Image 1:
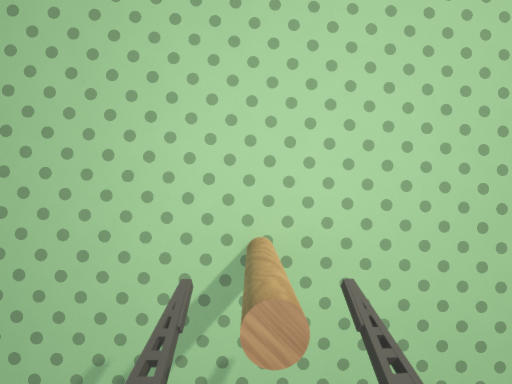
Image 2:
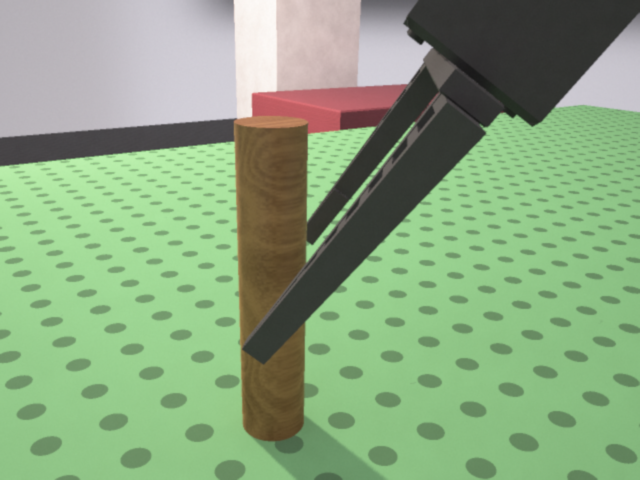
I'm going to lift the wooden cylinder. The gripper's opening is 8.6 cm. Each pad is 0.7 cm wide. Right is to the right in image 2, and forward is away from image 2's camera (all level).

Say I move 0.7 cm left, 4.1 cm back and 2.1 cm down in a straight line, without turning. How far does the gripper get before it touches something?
About 3.9 cm
